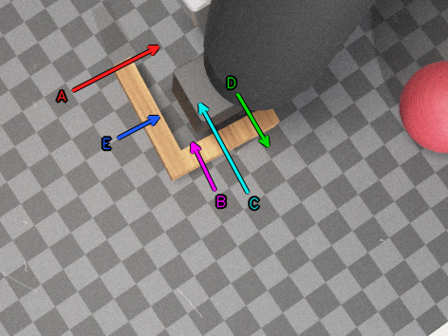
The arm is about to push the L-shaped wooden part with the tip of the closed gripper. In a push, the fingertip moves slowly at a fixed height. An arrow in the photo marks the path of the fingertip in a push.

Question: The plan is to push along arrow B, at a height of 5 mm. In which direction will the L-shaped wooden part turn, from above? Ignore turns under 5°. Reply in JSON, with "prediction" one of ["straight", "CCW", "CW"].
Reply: {"prediction": "straight"}
